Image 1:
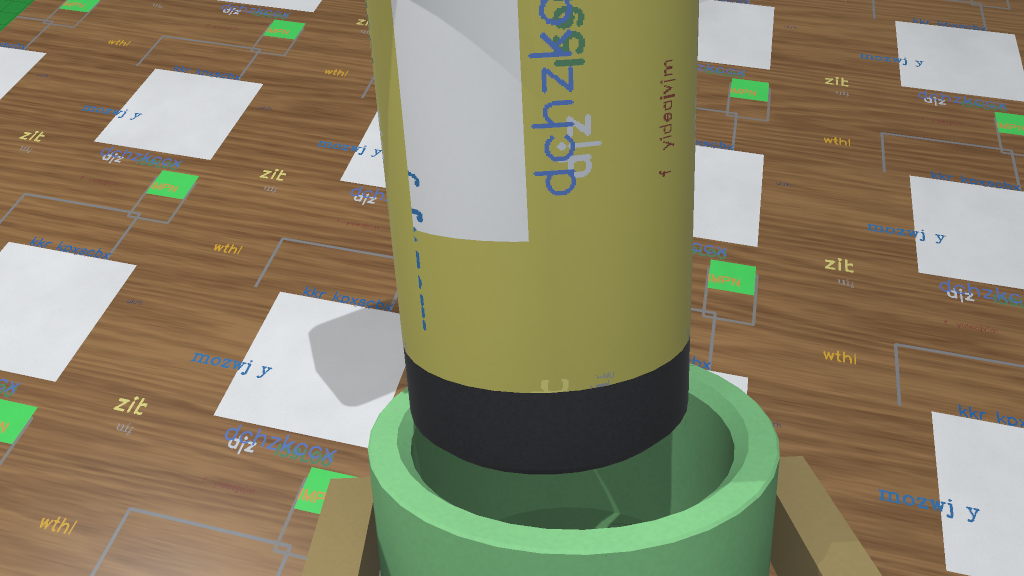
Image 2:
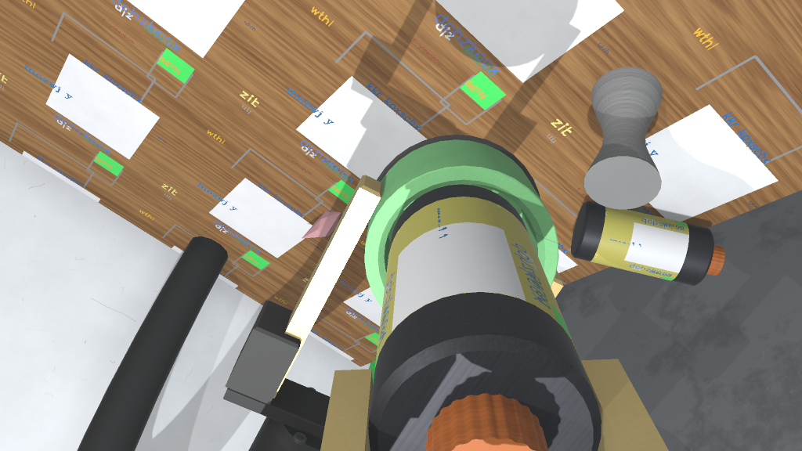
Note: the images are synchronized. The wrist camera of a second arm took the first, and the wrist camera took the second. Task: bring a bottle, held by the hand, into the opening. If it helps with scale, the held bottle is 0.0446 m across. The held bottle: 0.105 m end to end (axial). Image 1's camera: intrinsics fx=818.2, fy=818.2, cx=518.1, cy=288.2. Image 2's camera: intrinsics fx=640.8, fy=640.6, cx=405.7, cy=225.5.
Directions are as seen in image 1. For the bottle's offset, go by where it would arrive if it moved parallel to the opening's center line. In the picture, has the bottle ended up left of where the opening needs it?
Yes
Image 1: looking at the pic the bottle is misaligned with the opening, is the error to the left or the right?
to the left
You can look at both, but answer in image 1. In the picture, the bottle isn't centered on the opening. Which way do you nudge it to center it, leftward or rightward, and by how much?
Rightward, 3 mm
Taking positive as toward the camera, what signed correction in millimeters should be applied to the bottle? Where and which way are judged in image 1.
+4 mm
